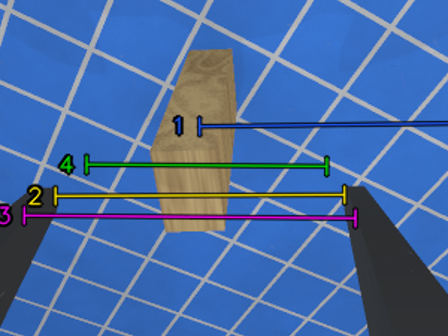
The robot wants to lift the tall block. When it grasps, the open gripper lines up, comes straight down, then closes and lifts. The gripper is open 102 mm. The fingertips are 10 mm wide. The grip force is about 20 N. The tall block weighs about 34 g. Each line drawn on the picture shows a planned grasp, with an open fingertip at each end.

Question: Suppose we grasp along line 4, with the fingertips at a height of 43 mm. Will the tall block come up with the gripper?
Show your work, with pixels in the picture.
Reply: Open fingertips: [86, 164] and [326, 166]
Way in: clear.
The fingers overlap it by 38 mm from their tips.
Width at the pads: 20 mm
Once gripped, the pads press on it head-on.
Weight: about 34 g
Center of mass: [204, 125], 16 mm horizontally from the middle of where it's gripped
The pads can hold that.
Answer: Yes.
